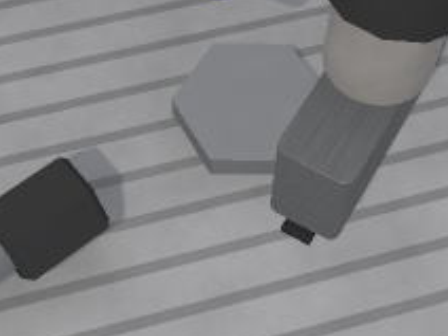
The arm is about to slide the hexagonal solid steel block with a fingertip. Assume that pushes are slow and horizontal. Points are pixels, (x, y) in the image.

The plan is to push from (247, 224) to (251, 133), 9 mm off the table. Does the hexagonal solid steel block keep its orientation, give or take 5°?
Yes.
